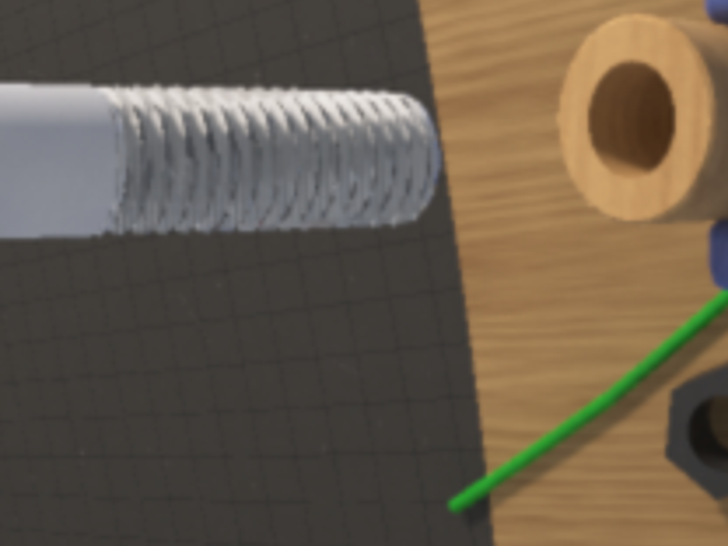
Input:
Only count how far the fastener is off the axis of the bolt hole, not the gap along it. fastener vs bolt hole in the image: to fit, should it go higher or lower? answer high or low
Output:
high

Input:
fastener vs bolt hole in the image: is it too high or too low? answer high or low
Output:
low

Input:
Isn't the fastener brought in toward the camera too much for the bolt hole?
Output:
No
